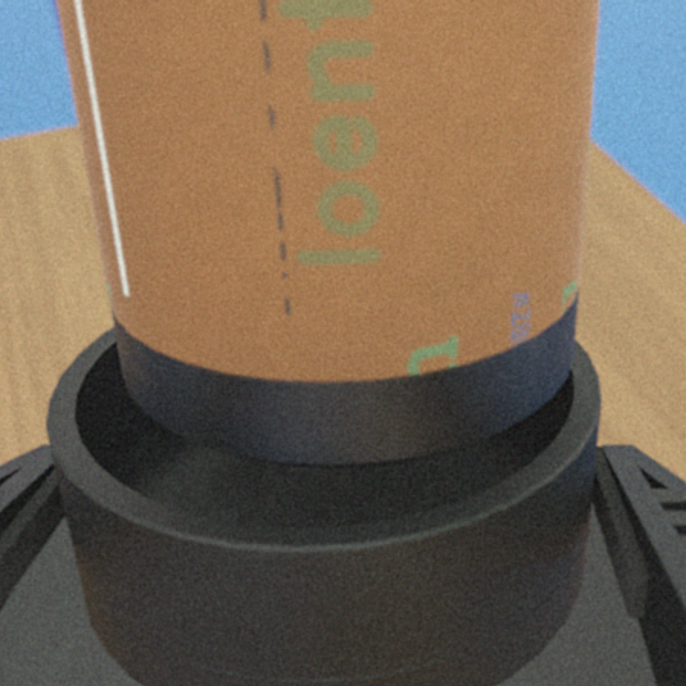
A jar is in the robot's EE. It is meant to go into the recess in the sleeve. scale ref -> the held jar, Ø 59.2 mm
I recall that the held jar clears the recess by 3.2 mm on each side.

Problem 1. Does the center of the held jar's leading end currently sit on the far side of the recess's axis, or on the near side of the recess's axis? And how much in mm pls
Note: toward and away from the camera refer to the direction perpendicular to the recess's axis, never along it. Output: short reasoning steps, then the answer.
Leading end at [352, 352], recess at [329, 373]
Gap along the axis ≈ 2.5 mm
Pushed straight in, it lands at [352, 368]
Its miss has a component of 4.2 px to the far side
Scale that way ≈ 3.64 px/mm
Offset = 4.2 / 3.64 = 1.2 mm
So: far side, 1.2 mm
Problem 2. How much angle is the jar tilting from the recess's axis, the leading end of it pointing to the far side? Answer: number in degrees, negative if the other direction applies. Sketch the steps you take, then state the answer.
Leading end at [352, 352]
30 mm back along its center line: [341, 132]
If it were straight, that would be at [342, 132]
The difference has a component of 1.0 px to the far side
At about 2.38 px/mm, that's 1.0 / 2.38 = 0.4 mm
Its back end leans asin(0.4 / 30) = 1° that way, so its leading end points to the near side
So: -1
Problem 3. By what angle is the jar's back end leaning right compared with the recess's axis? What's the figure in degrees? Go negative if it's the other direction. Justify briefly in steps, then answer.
Leading end at [352, 352]
30 mm back along its center line: [341, 132]
If it were straight, that would be at [342, 132]
The difference has a component of 1.1 px left
At about 8.35 px/mm, that's 1.1 / 8.35 = 0.1 mm
Its back end leans asin(0.1 / 30) = 0° that way
So: 0
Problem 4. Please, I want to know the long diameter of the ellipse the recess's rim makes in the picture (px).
500 px
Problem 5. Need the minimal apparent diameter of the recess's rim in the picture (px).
251 px
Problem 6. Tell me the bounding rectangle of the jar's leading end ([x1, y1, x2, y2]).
[143, 272, 557, 467]
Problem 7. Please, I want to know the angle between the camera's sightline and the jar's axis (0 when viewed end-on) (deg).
62°
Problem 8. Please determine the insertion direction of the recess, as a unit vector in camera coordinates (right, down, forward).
[0.00, 0.87, 0.49]
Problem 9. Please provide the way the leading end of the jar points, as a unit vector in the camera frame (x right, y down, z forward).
[0.01, 0.88, 0.48]
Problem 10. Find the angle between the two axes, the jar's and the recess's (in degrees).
1°
